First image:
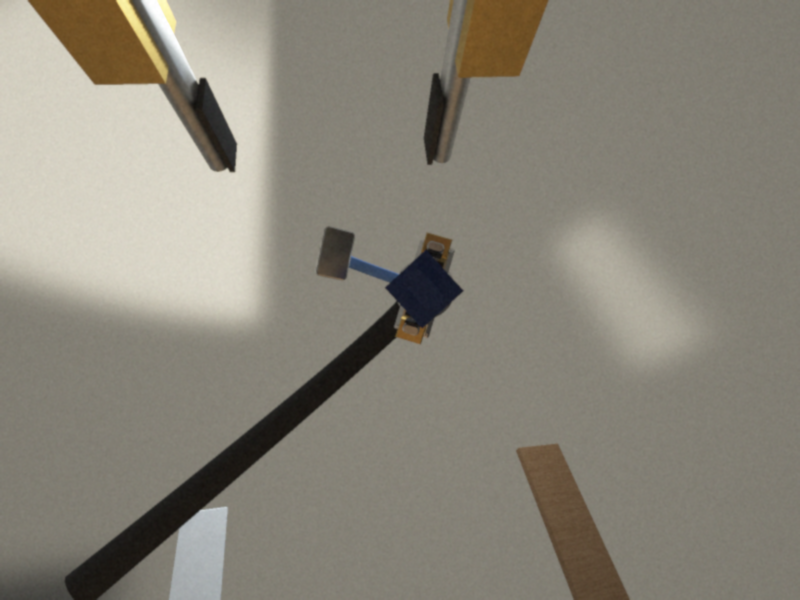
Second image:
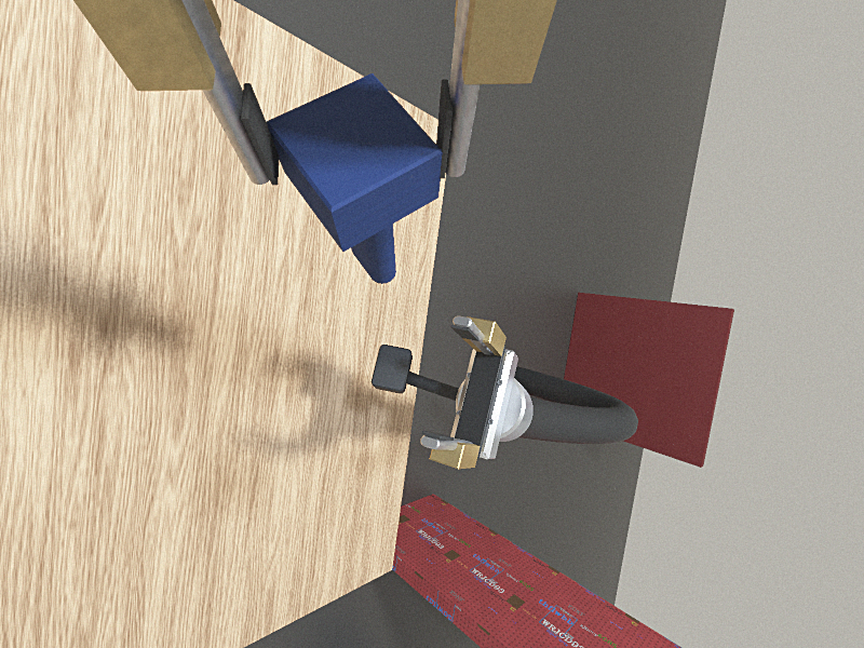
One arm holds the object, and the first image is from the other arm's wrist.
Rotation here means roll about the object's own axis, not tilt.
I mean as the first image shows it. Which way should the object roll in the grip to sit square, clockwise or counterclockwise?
counterclockwise
